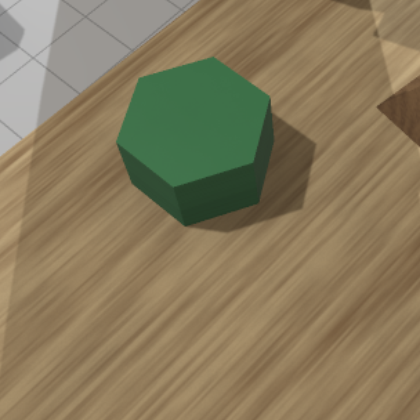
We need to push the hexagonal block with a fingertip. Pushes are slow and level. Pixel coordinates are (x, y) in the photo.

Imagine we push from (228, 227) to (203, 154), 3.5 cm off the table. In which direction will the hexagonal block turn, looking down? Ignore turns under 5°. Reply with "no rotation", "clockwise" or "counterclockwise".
no rotation
